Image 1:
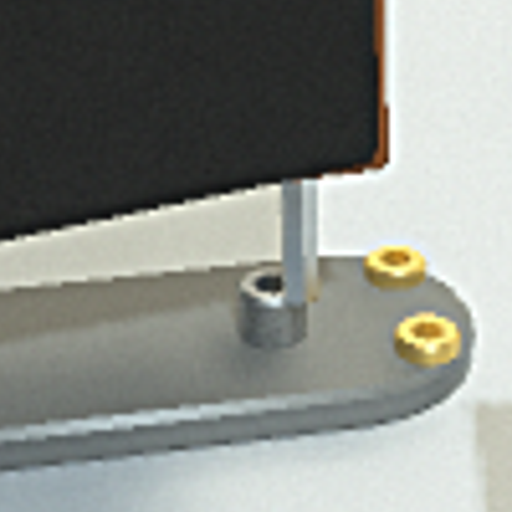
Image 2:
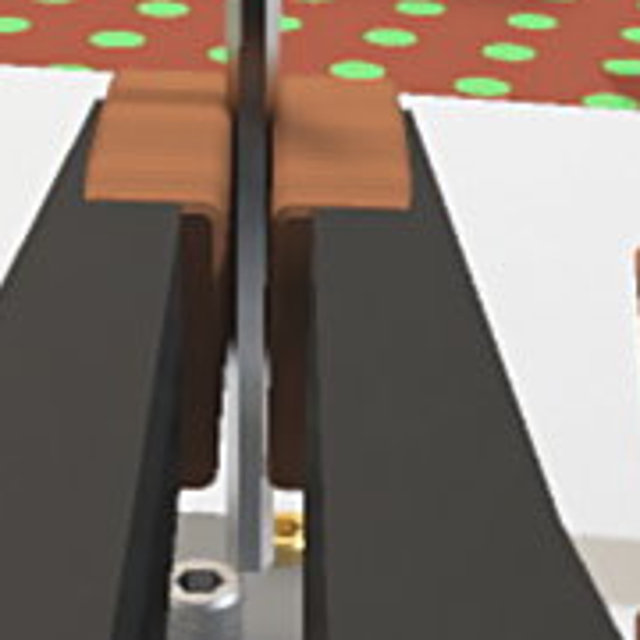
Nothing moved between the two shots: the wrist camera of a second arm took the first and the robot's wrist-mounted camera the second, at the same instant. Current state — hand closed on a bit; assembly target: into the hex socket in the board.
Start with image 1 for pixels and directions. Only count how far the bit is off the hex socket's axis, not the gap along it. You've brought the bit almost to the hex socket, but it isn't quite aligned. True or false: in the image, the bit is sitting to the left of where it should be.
False

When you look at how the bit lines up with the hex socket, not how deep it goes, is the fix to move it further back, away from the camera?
Yes
